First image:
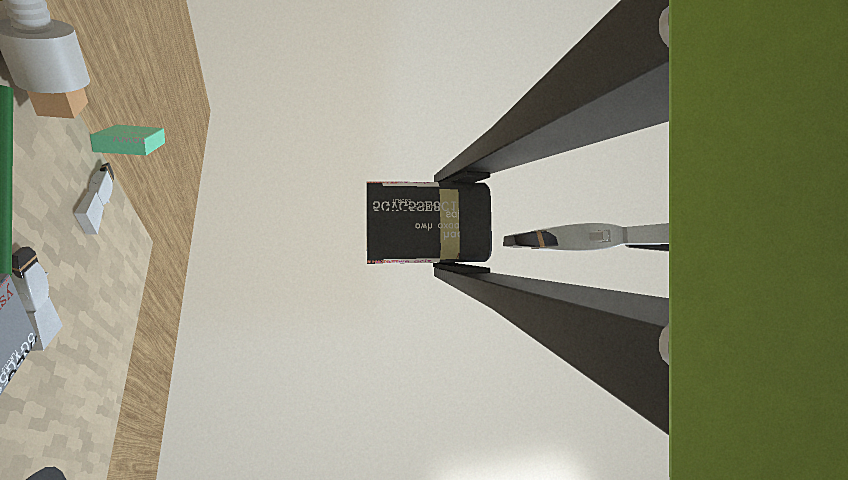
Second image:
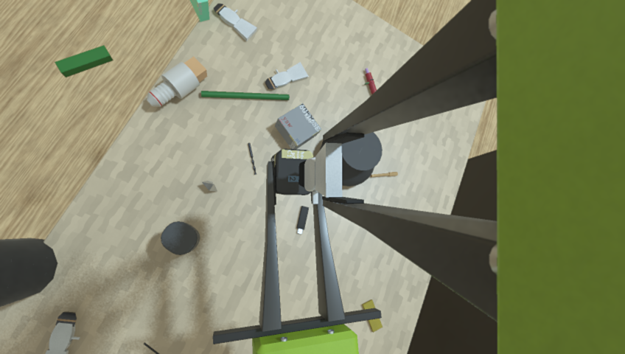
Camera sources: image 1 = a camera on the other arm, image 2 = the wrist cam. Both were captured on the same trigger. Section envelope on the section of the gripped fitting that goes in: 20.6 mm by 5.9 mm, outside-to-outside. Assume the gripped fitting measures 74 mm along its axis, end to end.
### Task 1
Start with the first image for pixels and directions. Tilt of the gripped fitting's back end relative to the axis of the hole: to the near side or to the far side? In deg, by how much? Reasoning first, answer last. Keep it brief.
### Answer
Tip at [508, 240]
50 mm back along its center line: [624, 235]
If it were straight, that would be at [626, 239]
The difference has a component of 1.6 px to the far side
At about 1.51 px/mm, that's 1.6 / 1.51 = 1.1 mm
Its back end leans asin(1.1 / 50) = 1° that way, so its tip points to the near side
Answer: 1 degree to the far side
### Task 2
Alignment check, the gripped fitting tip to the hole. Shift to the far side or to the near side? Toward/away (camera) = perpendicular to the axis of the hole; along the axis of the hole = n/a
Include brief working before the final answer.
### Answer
The first image: tip at [508, 240], hole at [479, 242]
The second image: tip at [306, 176], hole at [303, 174]
Let g be the gap along the axis, d the offset away from the first image's camera, and s the offset downward in the first image
s ≈ -0.4 mm
In the first image it looks 11.2 mm out along the axis: 0.96 g - 0.27 d = 11.2
In the second image it looks 2.5 mm across the axis (down is positive): -0.99 d + 0.15 s = 2.5
Solving: g = 10.9 mm, d = -2.6 mm
Answer: Far side
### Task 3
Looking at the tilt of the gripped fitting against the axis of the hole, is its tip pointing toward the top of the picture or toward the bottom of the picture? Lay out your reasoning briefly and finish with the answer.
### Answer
Tip at [508, 240]
50 mm back along its center line: [624, 235]
If it were straight, that would be at [626, 239]
The difference has a component of 4.2 px toward the top of the picture
At about 2.44 px/mm, that's 4.2 / 2.44 = 1.7 mm
Its back end leans asin(1.7 / 50) = 2° that way, so its tip points toward the bottom of the picture
Answer: Down
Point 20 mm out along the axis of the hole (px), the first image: [528, 241]
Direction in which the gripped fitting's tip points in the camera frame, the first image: [-0.99, 0.04, -0.16]
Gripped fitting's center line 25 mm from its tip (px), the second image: [313, 175]
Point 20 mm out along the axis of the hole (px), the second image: [309, 173]
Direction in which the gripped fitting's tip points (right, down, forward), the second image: [-0.22, 0.05, 0.98]
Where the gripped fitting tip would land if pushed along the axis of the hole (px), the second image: [303, 177]
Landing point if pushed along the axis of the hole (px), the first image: [481, 241]
